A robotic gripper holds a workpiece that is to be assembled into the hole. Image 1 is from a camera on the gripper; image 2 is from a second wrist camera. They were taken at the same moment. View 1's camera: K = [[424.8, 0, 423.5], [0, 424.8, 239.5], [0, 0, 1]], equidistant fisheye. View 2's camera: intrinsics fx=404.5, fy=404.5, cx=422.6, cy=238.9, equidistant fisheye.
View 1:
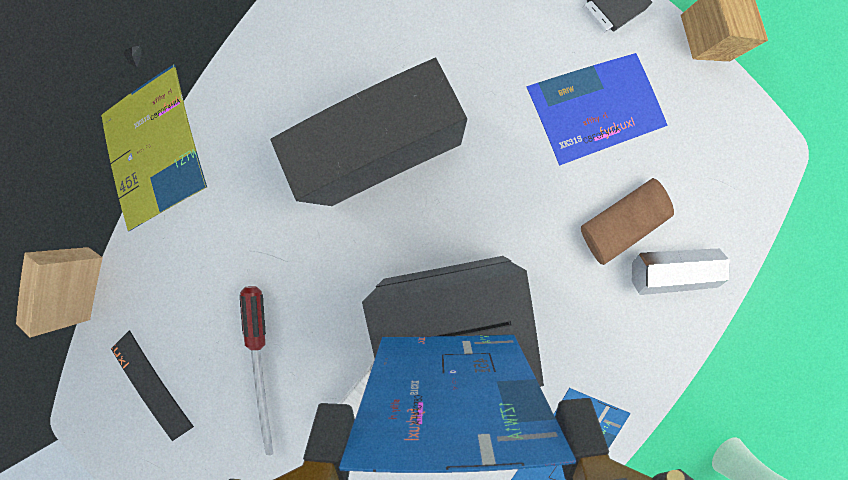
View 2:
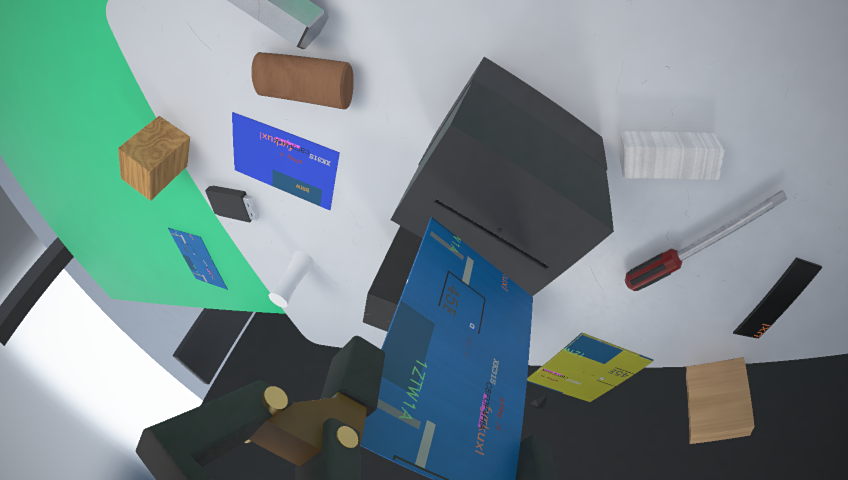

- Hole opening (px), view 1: (448, 335)
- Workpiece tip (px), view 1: (448, 337)
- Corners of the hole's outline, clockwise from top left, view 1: (389, 344), (507, 322), (508, 325), (389, 347)
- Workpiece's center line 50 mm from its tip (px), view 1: (453, 396)
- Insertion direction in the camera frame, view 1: [0.04, -0.04, 1.00]
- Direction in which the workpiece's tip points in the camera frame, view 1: [0.02, -0.14, 0.99]
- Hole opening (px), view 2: (493, 235)
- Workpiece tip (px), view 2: (485, 259)
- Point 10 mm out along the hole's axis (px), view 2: (489, 253)
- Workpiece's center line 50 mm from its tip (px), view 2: (464, 368)
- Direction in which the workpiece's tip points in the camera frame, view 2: [0.23, -0.62, 0.75]
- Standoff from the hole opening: 11.8 mm
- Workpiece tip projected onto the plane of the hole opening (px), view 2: (490, 239)
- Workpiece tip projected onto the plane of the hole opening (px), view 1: (447, 330)
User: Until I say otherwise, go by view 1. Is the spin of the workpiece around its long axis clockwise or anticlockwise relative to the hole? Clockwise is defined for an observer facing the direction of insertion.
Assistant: Clockwise
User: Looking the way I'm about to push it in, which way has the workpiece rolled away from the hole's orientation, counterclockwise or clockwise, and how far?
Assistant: Clockwise, 10°.
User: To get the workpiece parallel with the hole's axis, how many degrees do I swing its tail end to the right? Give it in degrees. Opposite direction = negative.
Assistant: -1
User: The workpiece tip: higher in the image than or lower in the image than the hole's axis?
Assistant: Higher
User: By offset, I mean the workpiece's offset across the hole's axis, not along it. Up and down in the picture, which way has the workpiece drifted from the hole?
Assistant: Up
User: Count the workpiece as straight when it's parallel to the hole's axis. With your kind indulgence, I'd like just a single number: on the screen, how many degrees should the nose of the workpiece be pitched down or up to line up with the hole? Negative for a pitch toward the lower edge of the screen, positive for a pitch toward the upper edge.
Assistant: -6°
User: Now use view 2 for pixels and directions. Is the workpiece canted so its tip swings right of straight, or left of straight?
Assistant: Left
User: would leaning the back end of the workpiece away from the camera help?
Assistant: yes
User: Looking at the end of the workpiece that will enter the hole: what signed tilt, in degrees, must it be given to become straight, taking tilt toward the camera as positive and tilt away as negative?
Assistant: 5°
